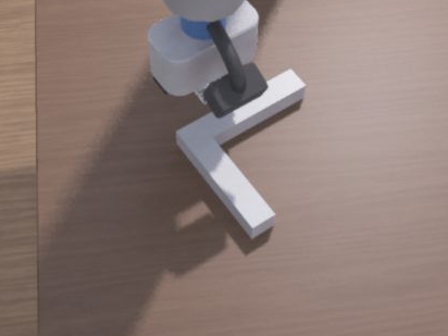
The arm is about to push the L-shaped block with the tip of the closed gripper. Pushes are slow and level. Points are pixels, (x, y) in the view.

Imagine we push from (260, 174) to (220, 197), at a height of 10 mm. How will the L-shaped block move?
It slides, and turns clockwise by about 20° (seen from above).
